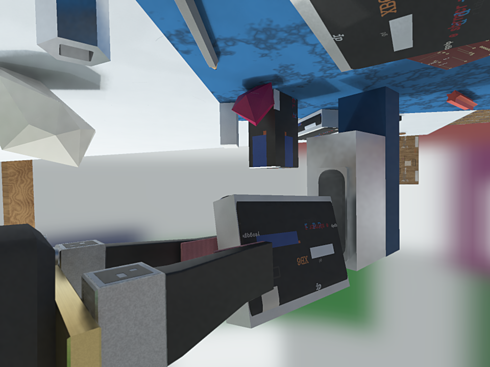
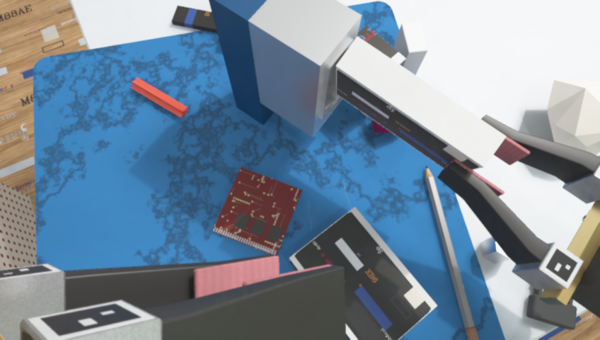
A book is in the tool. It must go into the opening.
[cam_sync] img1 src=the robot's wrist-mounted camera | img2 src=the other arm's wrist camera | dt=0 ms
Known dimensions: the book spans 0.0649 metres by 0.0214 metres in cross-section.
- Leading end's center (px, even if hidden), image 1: (327, 240)
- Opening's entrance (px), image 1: (331, 212)
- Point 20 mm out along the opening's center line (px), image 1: (315, 215)
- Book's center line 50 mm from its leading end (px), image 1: (283, 248)
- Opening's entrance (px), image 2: (336, 83)
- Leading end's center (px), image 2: (345, 69)
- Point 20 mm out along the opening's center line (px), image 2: (362, 99)
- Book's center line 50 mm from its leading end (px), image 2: (414, 116)
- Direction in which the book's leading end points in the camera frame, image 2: [-0.81, -0.58, 0.11]
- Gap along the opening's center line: 3.8 mm
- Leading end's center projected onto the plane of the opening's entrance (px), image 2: (340, 65)
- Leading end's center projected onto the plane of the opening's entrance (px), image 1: (330, 239)
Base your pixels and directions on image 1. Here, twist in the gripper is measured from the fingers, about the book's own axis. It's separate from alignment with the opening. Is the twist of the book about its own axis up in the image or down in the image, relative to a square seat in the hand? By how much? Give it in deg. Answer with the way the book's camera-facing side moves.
Up, 12 degrees
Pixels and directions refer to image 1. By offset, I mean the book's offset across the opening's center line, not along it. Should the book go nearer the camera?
Yes
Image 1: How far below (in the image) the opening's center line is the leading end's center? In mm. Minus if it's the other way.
18.7
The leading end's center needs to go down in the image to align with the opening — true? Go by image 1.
No
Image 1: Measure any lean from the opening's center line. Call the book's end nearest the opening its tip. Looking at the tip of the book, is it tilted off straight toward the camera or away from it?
Away
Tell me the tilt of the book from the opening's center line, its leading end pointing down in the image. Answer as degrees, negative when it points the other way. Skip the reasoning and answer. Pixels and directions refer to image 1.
4
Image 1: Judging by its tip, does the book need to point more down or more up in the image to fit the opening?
up
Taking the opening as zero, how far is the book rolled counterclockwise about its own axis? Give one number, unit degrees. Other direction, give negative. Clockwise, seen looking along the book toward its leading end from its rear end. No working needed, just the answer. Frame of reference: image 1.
16
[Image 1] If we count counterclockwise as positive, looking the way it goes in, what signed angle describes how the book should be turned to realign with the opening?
-16°
